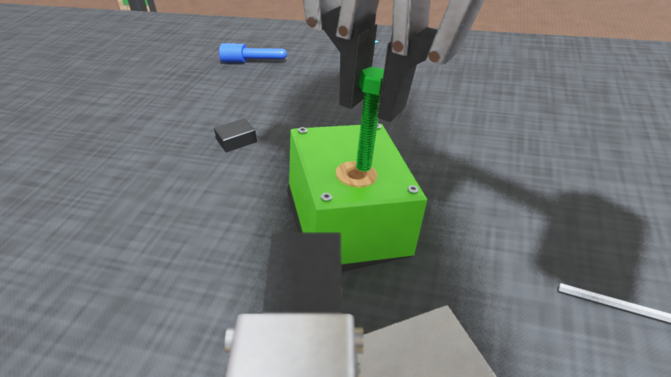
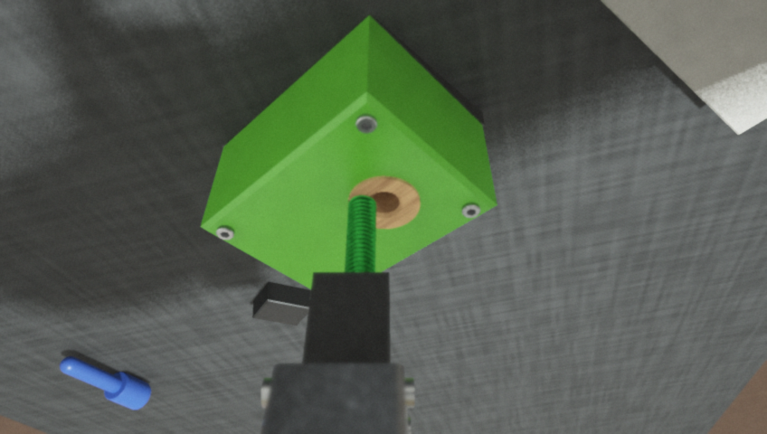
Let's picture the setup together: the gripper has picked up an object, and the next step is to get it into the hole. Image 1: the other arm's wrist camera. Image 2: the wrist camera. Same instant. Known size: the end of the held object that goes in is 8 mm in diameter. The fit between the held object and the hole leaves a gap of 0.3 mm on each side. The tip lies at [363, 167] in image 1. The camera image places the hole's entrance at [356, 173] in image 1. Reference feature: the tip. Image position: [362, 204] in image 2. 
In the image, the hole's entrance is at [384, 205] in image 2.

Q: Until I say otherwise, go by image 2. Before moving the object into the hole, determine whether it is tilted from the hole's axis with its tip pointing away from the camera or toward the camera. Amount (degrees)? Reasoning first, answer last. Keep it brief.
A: Tip at [362, 204]
20 mm back along its center line: [360, 260]
If it were straight, that would be at [360, 260]
The difference has a component of 0.0 px away from the camera
At about 2.46 px/mm, that's 0.0 / 2.46 = 0.0 mm
Its tail end leans asin(0.0 / 20) = 0° that way
Answer: 0 deg
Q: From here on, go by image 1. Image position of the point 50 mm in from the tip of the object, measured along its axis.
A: [376, 72]
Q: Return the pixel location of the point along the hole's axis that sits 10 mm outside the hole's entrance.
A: [358, 155]
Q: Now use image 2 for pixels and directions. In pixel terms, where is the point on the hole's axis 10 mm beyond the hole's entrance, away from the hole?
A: [384, 232]
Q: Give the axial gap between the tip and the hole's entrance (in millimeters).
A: 0.1 mm
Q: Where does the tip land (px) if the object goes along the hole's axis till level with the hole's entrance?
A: [362, 203]
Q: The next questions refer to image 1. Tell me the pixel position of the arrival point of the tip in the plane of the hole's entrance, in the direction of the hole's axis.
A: [363, 167]
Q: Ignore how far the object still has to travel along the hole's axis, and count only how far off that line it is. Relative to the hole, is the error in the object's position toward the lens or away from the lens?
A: Away from the lens
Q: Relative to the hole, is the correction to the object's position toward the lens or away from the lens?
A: Toward the lens
